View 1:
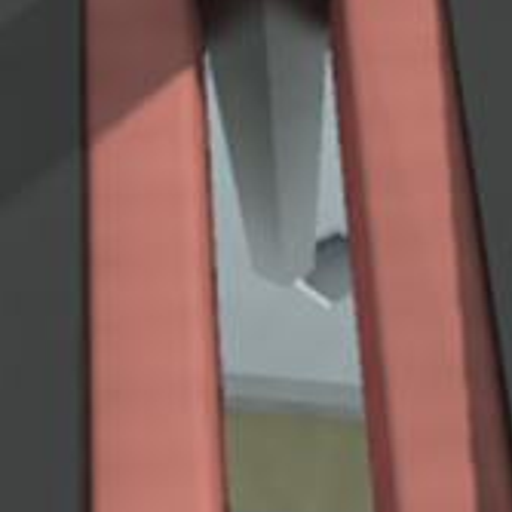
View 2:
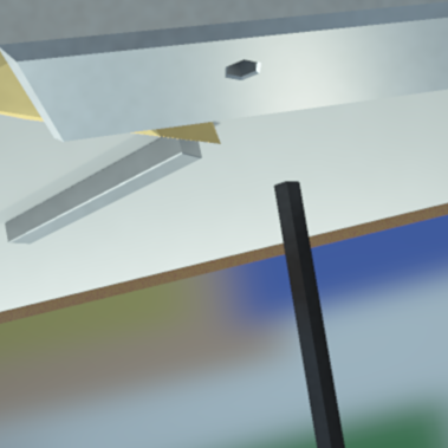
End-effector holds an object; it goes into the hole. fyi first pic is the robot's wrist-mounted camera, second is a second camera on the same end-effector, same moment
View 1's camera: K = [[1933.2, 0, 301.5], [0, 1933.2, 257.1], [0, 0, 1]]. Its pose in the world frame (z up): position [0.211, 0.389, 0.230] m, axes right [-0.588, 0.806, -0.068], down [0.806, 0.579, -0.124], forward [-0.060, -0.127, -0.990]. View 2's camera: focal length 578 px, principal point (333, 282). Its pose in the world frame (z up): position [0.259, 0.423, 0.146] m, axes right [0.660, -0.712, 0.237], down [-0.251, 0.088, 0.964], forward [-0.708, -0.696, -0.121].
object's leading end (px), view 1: (282, 254)
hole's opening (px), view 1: (333, 266)
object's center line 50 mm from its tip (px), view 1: (267, 50)
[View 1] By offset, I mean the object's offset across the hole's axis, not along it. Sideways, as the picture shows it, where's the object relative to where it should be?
Too far left
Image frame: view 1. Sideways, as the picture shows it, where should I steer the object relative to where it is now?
Further right
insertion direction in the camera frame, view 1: [0.07, 0.12, 0.99]
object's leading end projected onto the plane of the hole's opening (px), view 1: (302, 287)
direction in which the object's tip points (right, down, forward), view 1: [0.00, 0.12, 0.99]
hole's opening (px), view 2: (242, 70)
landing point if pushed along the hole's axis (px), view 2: (257, 62)
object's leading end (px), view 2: (286, 184)
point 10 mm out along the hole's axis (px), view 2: (259, 140)
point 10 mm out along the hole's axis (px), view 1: (325, 246)
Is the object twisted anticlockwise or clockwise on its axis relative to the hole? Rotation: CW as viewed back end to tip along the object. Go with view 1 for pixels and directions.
anticlockwise
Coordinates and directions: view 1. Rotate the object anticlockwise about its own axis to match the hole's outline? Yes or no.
no
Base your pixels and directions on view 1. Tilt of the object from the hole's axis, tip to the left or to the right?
left
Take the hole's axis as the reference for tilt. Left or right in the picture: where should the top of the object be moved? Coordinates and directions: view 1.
Left
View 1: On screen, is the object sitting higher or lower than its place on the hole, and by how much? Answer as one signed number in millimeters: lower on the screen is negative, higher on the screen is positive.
-1.3 mm
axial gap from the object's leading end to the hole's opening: 17.1 mm
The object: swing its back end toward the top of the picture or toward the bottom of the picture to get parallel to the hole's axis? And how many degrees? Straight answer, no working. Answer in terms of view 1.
0°
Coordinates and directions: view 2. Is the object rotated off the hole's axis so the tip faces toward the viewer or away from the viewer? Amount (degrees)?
away, 1°
